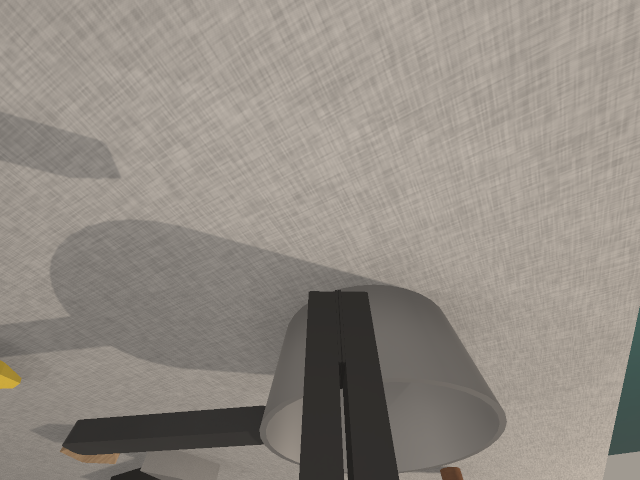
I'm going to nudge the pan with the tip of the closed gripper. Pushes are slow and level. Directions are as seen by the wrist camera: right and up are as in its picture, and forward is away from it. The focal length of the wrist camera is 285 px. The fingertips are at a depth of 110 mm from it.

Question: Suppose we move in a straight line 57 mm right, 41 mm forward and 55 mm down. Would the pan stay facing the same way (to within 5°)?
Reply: No

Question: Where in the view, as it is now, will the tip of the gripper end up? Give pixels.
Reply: (440, 390)
